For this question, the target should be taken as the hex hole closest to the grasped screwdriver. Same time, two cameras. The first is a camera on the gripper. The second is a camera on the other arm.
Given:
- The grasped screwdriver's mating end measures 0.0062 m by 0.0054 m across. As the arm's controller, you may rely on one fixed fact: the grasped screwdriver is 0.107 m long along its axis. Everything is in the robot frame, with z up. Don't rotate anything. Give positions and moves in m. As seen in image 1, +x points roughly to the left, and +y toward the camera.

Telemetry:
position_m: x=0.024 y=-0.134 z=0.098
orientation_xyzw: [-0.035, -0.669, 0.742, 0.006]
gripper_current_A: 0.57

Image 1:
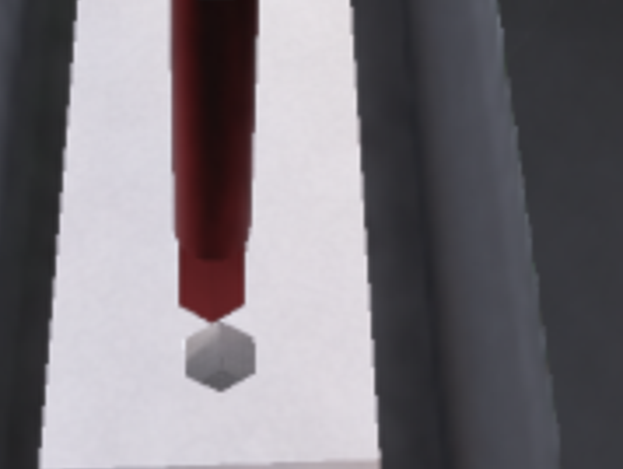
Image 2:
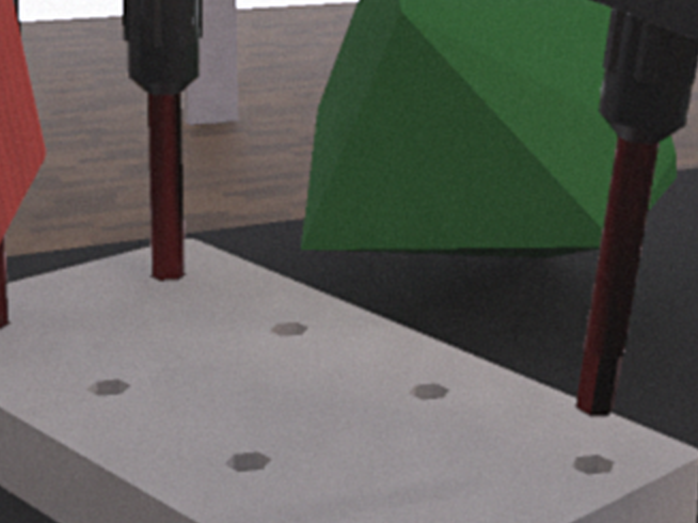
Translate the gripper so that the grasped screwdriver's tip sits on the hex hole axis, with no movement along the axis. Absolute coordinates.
x=0.024 y=-0.134 z=0.098
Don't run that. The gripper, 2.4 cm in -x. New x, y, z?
x=0.000 y=-0.134 z=0.098
